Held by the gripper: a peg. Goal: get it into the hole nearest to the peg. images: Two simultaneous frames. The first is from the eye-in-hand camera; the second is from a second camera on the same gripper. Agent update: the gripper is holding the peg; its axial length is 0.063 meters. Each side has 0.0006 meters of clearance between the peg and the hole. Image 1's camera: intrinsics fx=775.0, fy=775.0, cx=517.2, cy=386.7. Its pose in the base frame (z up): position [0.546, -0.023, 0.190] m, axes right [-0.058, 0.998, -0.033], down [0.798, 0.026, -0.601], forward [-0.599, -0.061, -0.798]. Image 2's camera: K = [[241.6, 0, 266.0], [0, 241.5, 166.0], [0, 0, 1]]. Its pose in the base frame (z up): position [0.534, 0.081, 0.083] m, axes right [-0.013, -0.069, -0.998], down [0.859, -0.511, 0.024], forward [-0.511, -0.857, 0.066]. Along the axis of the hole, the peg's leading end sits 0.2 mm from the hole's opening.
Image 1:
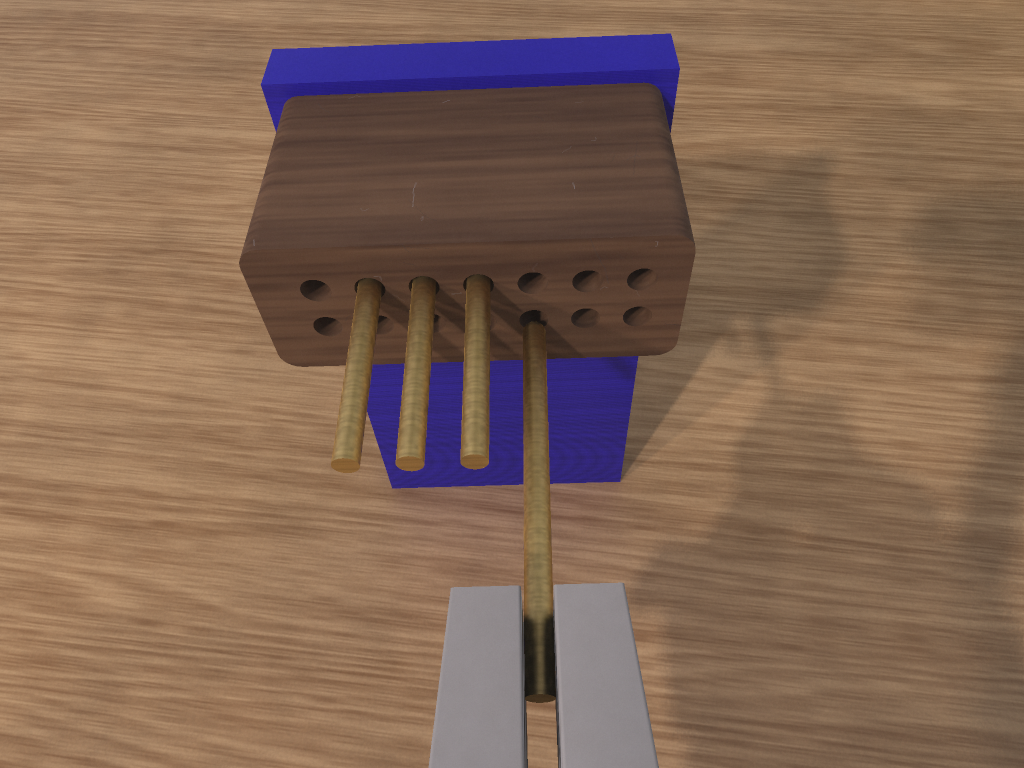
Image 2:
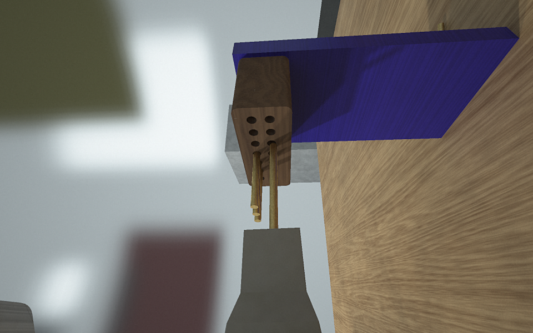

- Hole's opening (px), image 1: (533, 319)
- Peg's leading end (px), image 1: (534, 324)
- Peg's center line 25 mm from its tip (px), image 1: (536, 443)
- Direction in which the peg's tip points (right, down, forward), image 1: [0.00, -0.80, 0.60]
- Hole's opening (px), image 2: (271, 143)
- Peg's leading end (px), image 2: (273, 143)
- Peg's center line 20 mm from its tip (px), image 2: (273, 173)
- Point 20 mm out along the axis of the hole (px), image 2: (271, 173)
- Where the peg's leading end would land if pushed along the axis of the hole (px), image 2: (273, 143)
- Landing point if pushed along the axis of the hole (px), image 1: (534, 323)
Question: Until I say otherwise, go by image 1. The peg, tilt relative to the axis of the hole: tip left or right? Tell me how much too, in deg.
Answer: 1° right
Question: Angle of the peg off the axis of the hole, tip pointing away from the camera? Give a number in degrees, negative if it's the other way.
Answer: 0
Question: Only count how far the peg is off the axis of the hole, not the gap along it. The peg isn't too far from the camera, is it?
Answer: Yes, it is.
